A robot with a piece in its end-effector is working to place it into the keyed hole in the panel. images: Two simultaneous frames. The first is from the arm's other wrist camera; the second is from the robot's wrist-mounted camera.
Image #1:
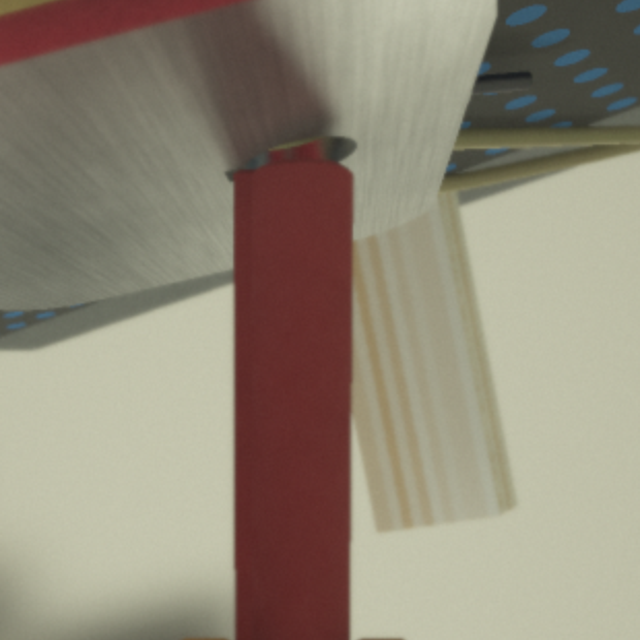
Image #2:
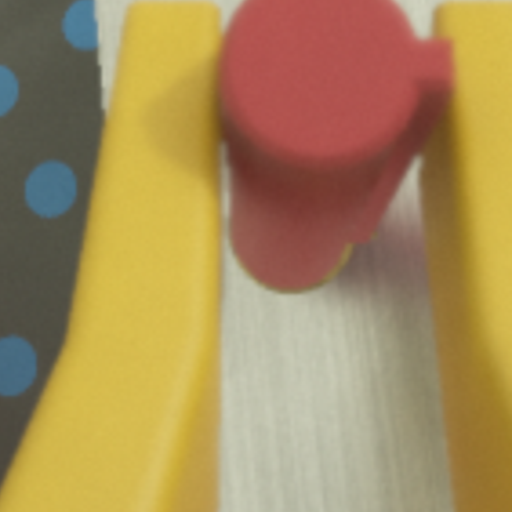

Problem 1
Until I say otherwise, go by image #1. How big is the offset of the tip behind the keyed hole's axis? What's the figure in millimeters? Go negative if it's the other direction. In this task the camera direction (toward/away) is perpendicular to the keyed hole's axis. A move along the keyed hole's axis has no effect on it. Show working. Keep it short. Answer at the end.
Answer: Tip at (301, 172), keyed hole at (299, 159)
Gap along the axis ≈ 1.9 mm
Pushed straight in, it lands at (299, 158)
Its miss has a component of 1.3 px toward the viewer
Scale that way ≈ 2.19 px/mm
Offset = 1.3 / 2.19 = 0.6 mm
=> -0.6

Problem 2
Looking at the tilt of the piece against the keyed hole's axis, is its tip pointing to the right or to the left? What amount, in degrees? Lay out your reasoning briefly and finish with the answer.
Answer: Tip at (301, 172)
50 mm back along its center line: (300, 536)
If it were straight, that would be at (374, 529)
The difference has a component of 73.3 px to the left
At about 7.21 px/mm, that's 73.3 / 7.21 = 10.2 mm
Its rear end leans asin(10.2 / 50) = 12° that way, so its tip points to the right
=> right, 12 degrees

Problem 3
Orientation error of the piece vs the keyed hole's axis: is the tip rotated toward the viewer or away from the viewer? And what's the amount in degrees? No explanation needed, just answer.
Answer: 0 degrees

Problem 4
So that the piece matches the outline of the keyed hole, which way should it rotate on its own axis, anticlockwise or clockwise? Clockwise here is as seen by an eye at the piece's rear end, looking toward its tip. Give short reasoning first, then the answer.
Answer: Across its tip, its midline runs from (247, 172) to (356, 172)
Matched to the keyed hole, that would run from (247, 173) to (356, 170)
So it's rolled about 7° clockwise
=> anticlockwise
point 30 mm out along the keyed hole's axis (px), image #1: (342, 374)
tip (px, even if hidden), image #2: (288, 229)
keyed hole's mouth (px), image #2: (291, 225)
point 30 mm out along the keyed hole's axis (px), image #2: (240, 197)
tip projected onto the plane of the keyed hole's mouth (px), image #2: (291, 230)

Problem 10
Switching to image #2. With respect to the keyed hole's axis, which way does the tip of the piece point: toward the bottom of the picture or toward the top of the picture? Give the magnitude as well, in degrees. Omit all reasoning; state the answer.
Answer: down, 1 degree
